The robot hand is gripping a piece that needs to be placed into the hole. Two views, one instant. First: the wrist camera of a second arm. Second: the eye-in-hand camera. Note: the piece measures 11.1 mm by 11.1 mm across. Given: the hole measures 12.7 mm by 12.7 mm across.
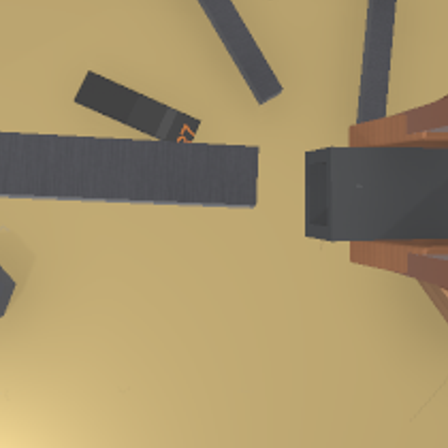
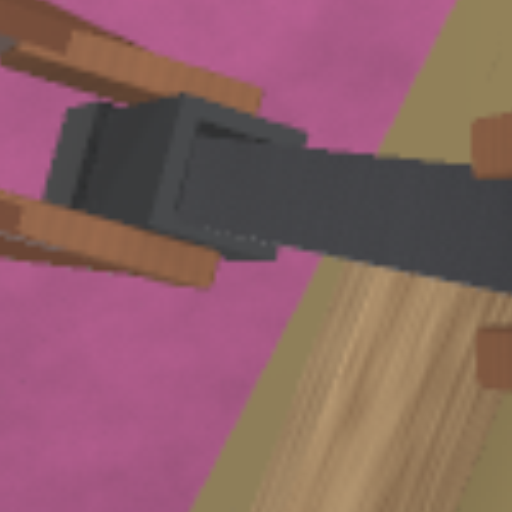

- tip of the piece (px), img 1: [255, 178]
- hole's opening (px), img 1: [317, 194]
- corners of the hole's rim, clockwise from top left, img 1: [308, 164], [326, 162], [327, 226], [309, 224]
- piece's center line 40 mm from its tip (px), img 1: [39, 167]
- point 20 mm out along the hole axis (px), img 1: [220, 195]
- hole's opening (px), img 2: [230, 178]
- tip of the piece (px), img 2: [224, 188]
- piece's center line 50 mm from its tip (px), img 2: [433, 222]
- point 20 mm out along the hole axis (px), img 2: [281, 173]
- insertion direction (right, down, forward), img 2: [-0.41, -0.01, 0.91]
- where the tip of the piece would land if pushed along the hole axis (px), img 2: [192, 190]
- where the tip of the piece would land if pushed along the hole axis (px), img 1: [324, 178]
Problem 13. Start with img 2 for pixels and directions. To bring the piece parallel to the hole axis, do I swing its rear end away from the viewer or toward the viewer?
toward
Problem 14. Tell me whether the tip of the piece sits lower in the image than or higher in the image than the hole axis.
lower
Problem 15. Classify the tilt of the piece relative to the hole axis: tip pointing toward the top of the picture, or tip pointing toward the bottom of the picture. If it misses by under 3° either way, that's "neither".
up
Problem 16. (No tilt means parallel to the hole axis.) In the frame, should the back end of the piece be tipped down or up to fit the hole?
up
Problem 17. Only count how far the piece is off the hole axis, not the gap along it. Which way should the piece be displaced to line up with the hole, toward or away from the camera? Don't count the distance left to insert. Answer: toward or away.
away
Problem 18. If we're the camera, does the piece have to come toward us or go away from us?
away from us
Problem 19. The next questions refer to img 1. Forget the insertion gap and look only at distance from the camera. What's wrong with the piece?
Too close to the camera.
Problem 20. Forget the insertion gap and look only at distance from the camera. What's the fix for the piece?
Move it away from the camera.
